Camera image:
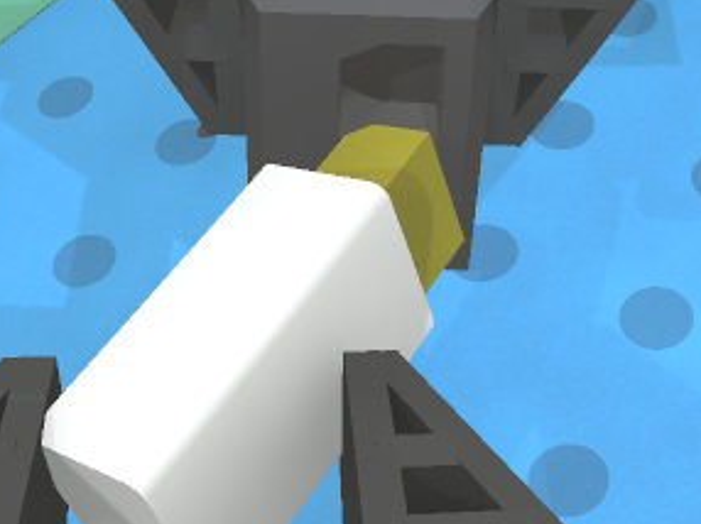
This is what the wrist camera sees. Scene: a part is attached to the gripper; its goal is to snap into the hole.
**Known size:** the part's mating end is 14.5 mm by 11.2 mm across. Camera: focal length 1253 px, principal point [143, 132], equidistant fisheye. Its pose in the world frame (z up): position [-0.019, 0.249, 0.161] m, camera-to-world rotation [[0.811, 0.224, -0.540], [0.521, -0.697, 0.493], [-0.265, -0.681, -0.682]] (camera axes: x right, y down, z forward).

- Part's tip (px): [403, 178]
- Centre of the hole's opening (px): [390, 100]
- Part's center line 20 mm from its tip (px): [297, 313]
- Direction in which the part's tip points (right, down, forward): [0.61, -0.62, 0.49]
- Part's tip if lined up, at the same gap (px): [389, 165]
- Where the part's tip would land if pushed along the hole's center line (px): [403, 112]

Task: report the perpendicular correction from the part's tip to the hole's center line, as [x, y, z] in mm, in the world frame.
[-1.2, -0.2, 1.8]

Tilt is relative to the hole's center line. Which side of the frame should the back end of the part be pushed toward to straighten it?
Right

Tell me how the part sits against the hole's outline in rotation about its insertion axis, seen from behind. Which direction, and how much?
Counterclockwise, 18 degrees

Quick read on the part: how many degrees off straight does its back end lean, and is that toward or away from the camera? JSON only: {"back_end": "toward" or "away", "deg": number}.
{"back_end": "away", "deg": 9}

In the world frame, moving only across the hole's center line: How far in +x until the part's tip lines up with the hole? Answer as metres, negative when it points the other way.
-0.0012

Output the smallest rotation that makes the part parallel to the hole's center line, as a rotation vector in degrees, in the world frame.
[-6, 3, 30]

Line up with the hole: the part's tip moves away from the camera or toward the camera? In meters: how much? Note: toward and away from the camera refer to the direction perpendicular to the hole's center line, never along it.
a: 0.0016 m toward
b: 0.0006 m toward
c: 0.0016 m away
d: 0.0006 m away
a
